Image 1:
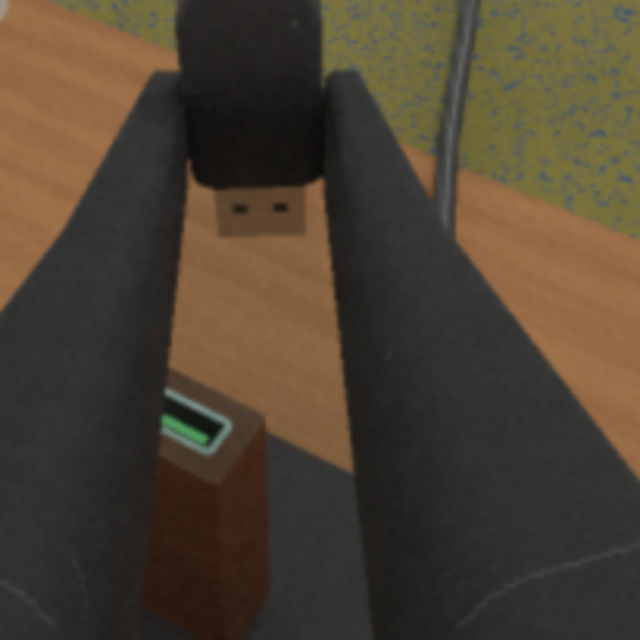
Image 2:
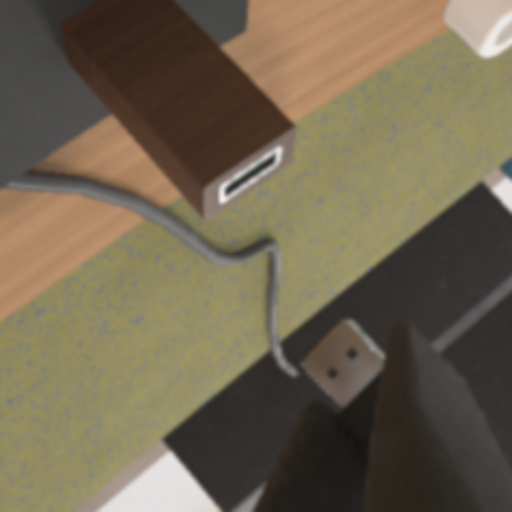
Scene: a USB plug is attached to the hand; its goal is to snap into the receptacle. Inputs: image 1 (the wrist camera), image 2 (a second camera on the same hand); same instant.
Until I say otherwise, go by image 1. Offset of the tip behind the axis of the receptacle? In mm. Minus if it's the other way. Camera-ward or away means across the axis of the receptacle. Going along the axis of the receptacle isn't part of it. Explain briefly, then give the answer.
Image 1: tip at [262, 225], receptacle at [181, 418]
Image 2: tip at [325, 341], receptacle at [250, 174]
Let g be the gap along the axis, d the offset away from image 1's camera, and s the offset to the right in image 1
s ≈ 12.8 mm
In image 1 it looks 24.1 mm out along the axis: 0.6 g + 0.8 d - 0.04 s = 24.1
In image 2 it looks 32.3 mm out along the axis: 0.93 g + 0.35 d + 0.09 s = 32.3
Solving: g = 30.5 mm, d = 7.9 mm
So: +7.9
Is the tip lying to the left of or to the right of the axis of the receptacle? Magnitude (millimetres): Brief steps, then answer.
Tip at [262, 225], receptacle at [181, 418]
Gap along the axis ≈ 30.4 mm
Pushed straight in, it lands at [265, 369]
Its miss has a component of 86.6 px to the right
Scale that way ≈ 6.77 px/mm
Offset = 86.6 / 6.77 = 12.8 mm
So: right, 12.8 mm
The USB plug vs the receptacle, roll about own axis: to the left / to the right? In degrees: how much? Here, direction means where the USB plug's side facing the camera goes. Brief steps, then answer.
Across its tip, its midline runs from [218, 226] to [306, 223]
Matched to the receptacle, that would run from [225, 209] to [300, 241]
So it's rolled about 31° to the right
So: right, 31°
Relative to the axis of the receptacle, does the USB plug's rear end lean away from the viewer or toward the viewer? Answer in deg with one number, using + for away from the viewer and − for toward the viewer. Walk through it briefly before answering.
Tip at [262, 225]
30 mm back along its center line: [251, 54]
If it were straight, that would be at [258, 48]
The difference has a component of 6.0 px toward the viewer
At about 4.99 px/mm, that's 6.0 / 4.99 = 1.2 mm
Its rear end leans asin(1.2 / 30) = 2° that way, so its tip points away from the viewer
So: -2
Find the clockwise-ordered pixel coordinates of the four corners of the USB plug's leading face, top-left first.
[218, 214], [306, 211], [307, 236], [217, 239]
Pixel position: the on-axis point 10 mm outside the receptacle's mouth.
[177, 374]
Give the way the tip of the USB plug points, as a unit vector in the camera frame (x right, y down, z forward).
[0.06, 0.76, 0.65]
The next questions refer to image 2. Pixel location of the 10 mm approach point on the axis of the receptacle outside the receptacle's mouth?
[285, 213]
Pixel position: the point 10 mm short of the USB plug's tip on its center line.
[361, 380]
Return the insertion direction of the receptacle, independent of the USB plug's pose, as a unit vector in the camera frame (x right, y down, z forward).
[-0.66, -0.74, 0.12]
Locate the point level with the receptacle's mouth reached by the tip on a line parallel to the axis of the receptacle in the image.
[224, 225]
